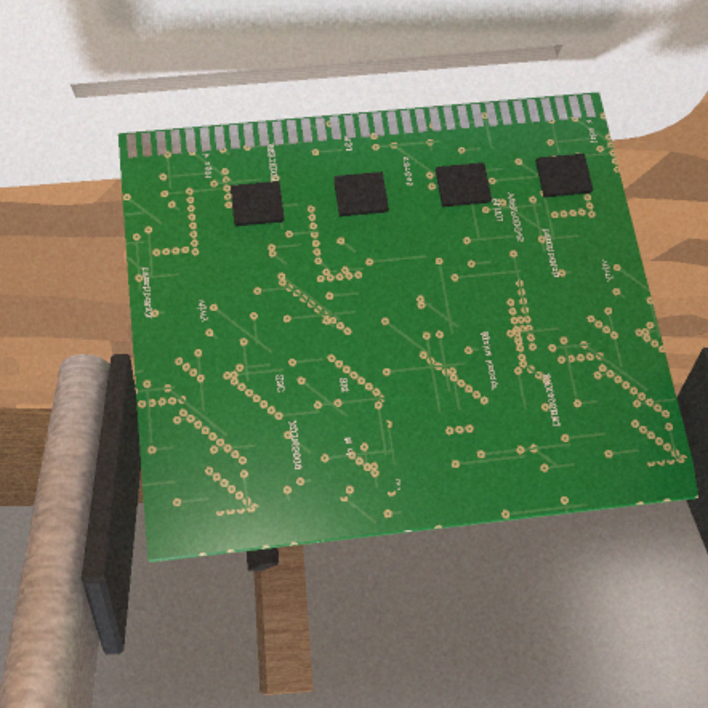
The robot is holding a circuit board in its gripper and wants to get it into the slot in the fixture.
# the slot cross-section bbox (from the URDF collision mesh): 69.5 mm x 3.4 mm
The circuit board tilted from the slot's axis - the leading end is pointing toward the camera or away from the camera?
Toward
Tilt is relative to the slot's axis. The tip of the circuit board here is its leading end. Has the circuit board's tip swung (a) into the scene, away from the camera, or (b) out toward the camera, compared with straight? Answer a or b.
b
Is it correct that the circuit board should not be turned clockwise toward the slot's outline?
Yes
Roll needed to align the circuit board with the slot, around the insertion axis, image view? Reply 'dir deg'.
ccw 4
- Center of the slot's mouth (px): [314, 71]
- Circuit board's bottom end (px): [362, 114]
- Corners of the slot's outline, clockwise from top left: [69, 84], [562, 44], [556, 59], [76, 98]
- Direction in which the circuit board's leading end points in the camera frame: [-0.12, -0.95, 0.29]
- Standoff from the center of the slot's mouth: 7.5 mm
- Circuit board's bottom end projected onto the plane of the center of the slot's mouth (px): [357, 69]
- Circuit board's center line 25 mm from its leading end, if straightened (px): [379, 279]
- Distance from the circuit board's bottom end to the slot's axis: 6.0 mm
